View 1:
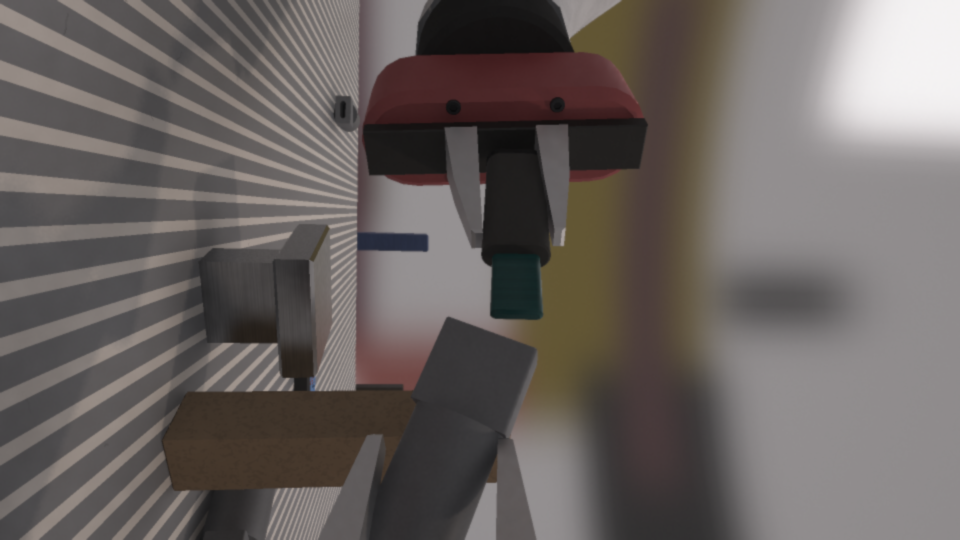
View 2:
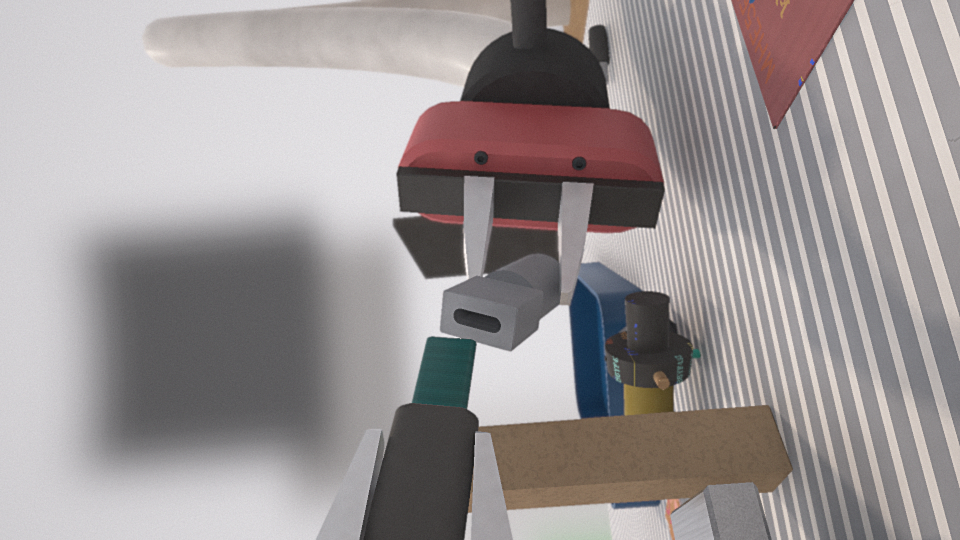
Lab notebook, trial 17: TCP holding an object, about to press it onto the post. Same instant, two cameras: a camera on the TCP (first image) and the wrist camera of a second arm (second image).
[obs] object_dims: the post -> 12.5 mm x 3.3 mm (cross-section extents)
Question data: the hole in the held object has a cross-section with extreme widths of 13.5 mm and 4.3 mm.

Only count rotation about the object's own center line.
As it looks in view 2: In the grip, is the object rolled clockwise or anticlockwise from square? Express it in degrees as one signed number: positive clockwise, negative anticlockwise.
+3.2
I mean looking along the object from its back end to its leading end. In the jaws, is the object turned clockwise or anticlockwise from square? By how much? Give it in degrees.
3.2 degrees anticlockwise
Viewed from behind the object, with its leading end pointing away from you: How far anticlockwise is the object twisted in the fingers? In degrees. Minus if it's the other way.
+3.2
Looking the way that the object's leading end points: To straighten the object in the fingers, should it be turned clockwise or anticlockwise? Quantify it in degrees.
3.2 degrees clockwise
